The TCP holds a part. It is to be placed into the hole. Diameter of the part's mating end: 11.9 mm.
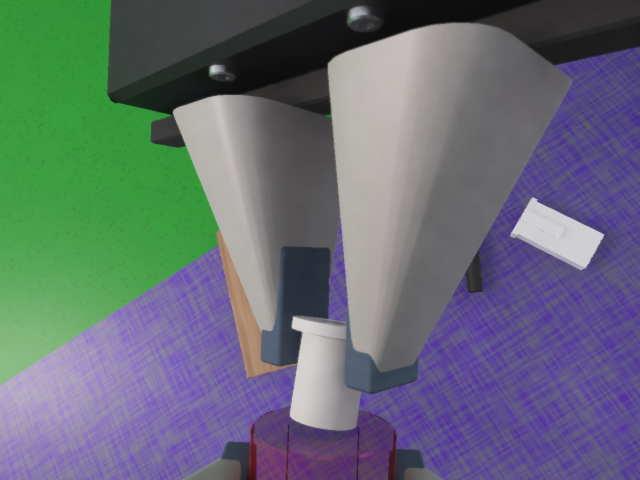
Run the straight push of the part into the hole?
No. Tilt the part's rear end 7° left and 5° to the near side, pivoting on its leading end. Then guide it straight in.
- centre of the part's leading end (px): (323, 419)
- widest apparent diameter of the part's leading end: 67 px
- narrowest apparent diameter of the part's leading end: 17 px
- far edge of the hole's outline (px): (324, 414)
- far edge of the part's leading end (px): (323, 411)
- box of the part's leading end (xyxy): [289, 410, 356, 430]
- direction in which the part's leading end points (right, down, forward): [-0.15, 0.98, -0.10]
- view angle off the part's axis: 76°
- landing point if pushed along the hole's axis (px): (322, 426)
